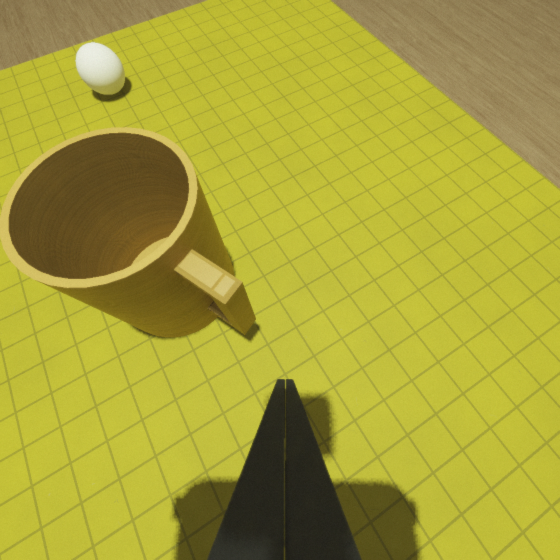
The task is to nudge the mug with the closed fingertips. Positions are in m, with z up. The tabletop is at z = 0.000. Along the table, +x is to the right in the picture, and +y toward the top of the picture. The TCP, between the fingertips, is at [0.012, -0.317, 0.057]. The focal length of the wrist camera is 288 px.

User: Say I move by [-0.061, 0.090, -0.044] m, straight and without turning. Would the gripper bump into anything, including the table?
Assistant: Yes

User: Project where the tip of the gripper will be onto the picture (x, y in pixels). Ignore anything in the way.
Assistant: [199, 252]
